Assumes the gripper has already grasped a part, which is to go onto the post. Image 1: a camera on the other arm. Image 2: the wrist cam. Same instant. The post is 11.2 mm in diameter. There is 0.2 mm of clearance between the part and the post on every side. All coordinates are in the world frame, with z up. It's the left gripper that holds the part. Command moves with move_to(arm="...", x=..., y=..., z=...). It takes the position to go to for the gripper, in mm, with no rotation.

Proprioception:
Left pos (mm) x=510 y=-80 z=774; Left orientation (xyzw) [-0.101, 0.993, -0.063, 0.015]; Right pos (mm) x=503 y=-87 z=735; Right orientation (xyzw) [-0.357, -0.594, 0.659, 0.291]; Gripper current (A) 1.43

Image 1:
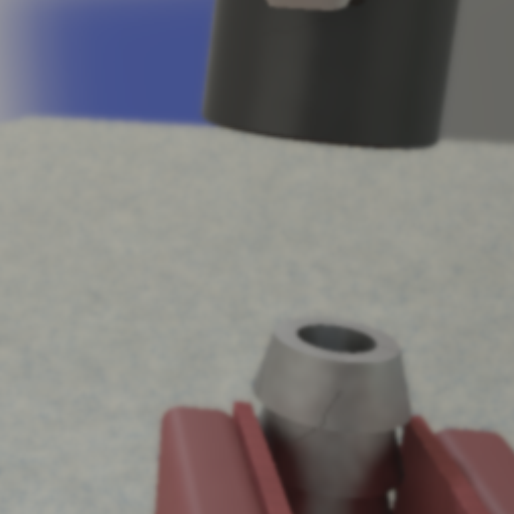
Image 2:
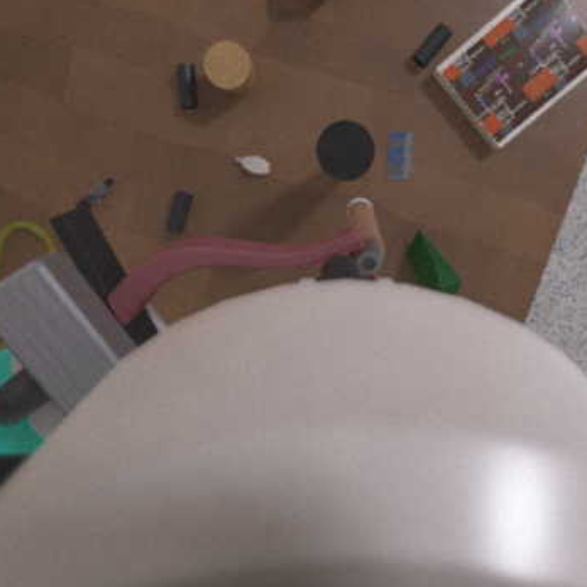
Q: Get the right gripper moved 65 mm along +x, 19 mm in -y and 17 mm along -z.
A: move_to(arm="right", x=568, y=-106, z=718)
